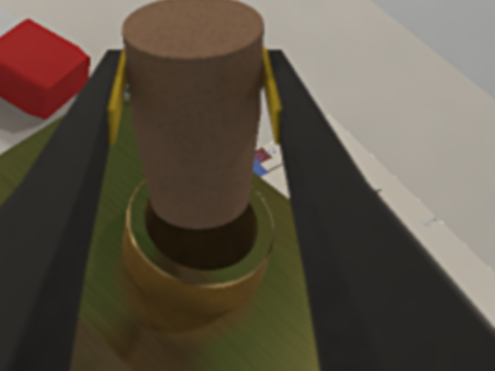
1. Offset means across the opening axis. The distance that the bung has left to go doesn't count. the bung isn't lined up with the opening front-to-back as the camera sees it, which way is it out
forward, toward the camera
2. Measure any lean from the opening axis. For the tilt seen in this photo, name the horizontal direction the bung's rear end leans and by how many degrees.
Left, 13°
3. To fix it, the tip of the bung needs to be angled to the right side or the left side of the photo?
It needs to be angled to the left side.
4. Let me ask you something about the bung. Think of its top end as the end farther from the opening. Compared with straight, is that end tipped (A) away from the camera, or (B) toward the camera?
A
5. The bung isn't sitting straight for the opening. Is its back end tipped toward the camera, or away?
Away
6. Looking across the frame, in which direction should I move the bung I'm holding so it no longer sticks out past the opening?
To the right.
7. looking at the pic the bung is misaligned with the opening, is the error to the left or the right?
to the left
